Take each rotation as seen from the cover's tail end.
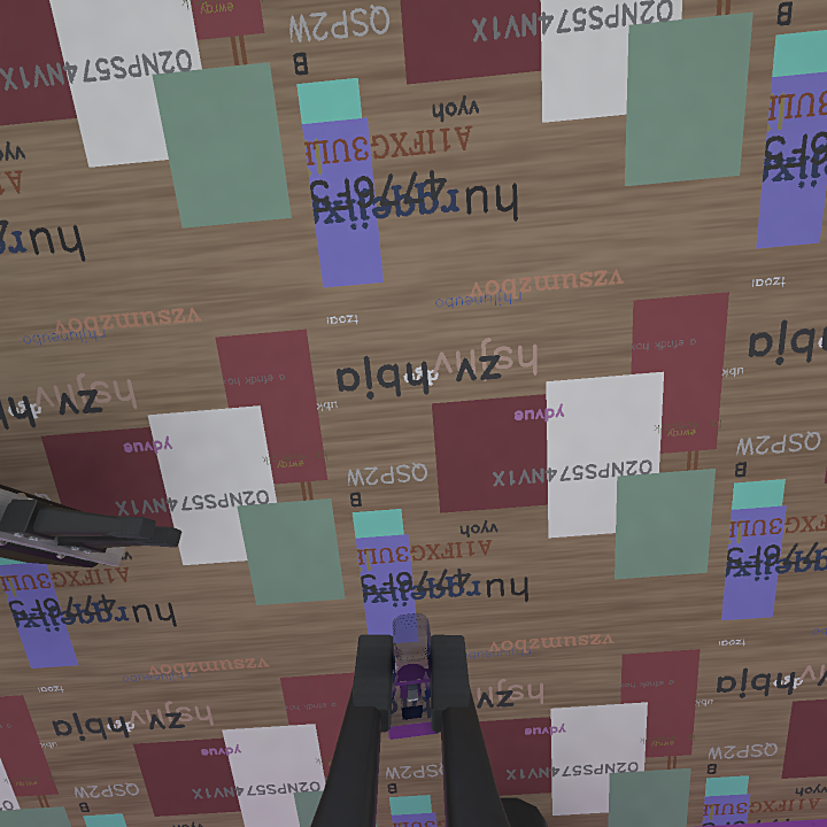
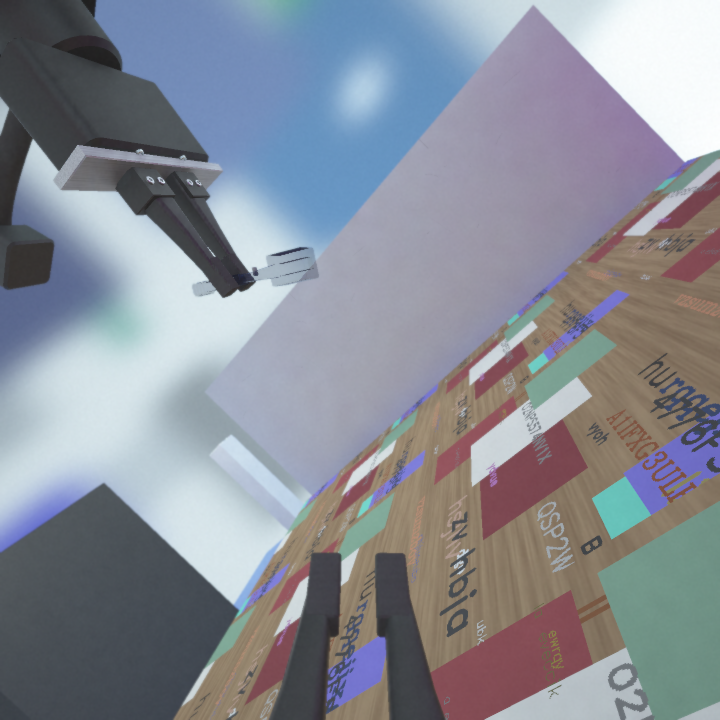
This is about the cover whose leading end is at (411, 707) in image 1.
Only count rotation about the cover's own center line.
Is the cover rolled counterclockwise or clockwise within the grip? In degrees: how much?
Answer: counterclockwise, 6.8°
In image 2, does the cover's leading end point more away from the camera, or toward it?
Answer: toward
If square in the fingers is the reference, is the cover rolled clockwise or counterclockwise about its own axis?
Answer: counterclockwise
